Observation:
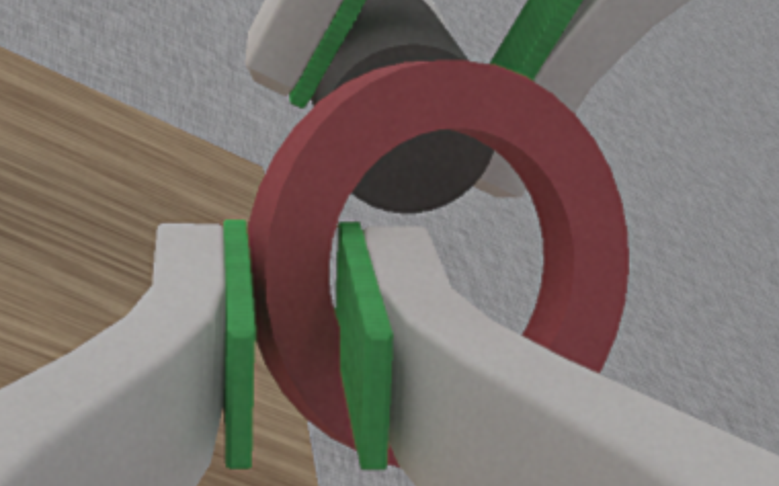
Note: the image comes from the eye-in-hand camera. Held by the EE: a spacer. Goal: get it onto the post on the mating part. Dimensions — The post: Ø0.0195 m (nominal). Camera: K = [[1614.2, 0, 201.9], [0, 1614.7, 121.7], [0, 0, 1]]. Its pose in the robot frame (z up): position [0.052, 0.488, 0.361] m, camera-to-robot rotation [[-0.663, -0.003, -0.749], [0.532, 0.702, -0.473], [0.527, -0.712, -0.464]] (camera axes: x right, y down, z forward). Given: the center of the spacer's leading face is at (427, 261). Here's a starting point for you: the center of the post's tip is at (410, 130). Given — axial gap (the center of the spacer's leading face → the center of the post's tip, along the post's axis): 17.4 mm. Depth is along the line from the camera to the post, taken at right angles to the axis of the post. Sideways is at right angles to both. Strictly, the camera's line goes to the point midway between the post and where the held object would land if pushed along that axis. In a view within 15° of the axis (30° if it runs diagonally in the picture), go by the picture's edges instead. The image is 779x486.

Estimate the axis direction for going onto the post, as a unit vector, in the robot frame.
[-0.72, -0.64, -0.27]

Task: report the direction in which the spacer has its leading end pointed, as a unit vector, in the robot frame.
[-0.46, -0.64, -0.61]

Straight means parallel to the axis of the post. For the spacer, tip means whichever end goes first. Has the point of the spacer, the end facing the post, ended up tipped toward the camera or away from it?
Away from it

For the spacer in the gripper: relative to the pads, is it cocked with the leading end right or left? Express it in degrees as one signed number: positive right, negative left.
-21

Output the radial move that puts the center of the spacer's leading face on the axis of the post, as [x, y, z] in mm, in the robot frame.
[1.7, -5.1, 7.4]

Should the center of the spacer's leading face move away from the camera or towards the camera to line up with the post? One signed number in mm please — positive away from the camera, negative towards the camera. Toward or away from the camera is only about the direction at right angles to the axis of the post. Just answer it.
-8.3
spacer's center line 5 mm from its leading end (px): (452, 266)
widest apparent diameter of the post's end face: 177 px
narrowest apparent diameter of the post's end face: 167 px
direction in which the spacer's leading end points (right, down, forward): [-0.36, -0.01, 0.93]
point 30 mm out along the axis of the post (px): (449, 214)
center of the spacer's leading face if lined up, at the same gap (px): (431, 175)
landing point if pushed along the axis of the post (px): (406, 209)
